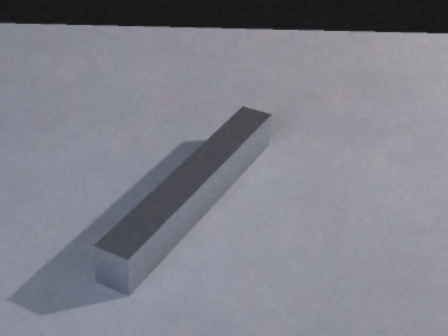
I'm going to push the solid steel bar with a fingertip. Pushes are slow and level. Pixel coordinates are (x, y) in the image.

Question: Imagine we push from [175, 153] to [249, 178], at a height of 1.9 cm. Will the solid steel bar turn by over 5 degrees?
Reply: Yes.
